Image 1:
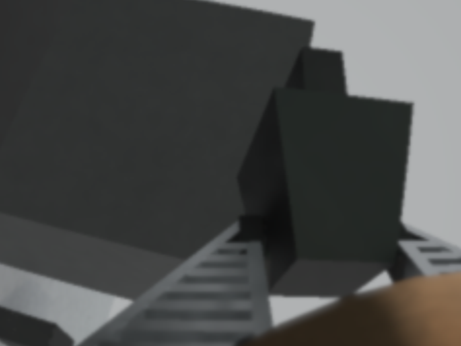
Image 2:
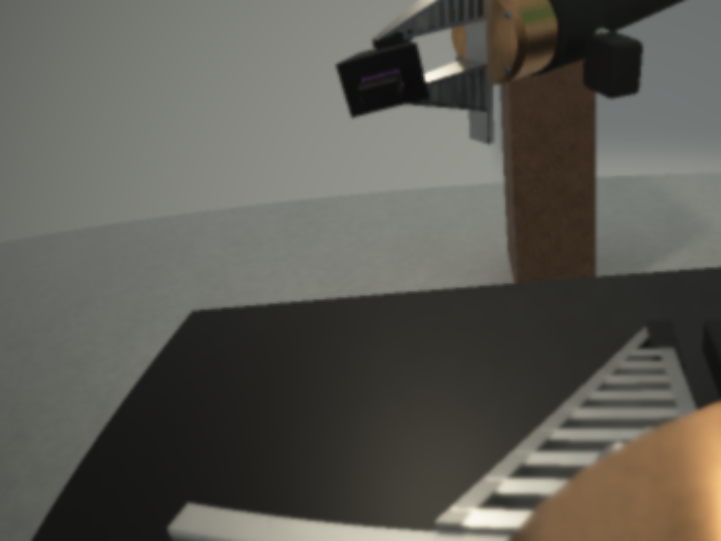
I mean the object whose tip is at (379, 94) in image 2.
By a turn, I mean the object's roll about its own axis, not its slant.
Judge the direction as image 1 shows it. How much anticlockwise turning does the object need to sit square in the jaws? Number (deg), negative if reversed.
9
